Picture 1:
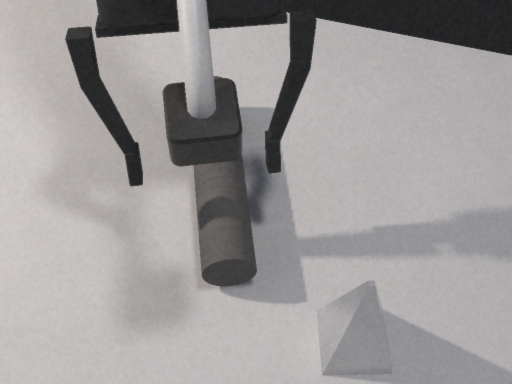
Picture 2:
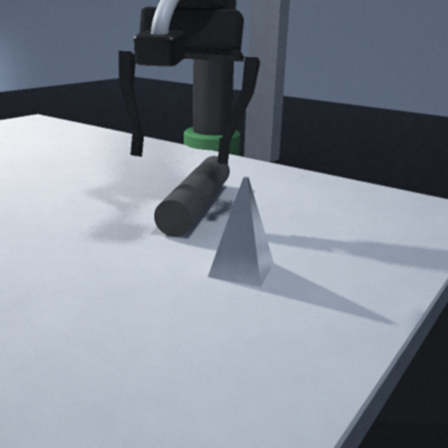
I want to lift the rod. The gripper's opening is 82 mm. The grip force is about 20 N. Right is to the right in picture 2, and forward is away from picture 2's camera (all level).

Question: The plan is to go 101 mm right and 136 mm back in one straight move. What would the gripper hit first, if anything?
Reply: The steel pyramid
